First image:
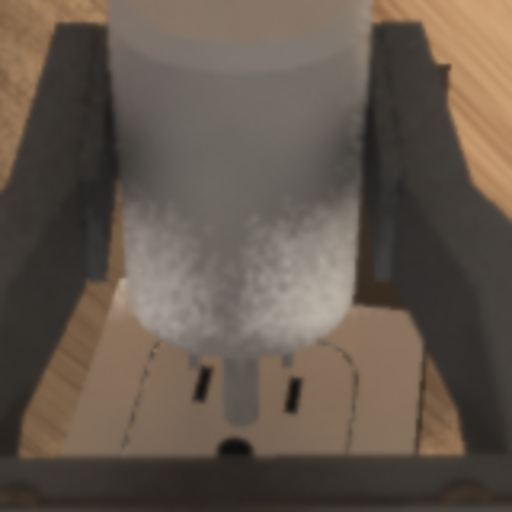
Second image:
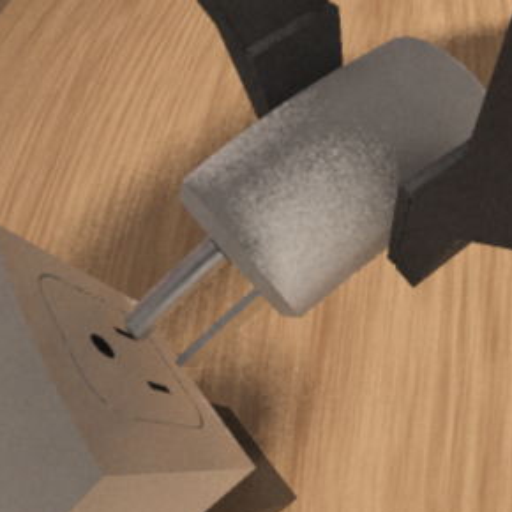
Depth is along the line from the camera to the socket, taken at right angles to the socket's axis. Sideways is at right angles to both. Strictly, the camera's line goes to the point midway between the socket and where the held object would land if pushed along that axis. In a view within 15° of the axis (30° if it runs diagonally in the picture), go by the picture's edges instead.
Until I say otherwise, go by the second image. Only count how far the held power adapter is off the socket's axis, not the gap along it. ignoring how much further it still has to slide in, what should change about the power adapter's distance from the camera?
make it closer

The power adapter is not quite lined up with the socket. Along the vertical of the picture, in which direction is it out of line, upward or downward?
Downward

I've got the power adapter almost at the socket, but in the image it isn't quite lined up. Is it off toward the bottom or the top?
bottom
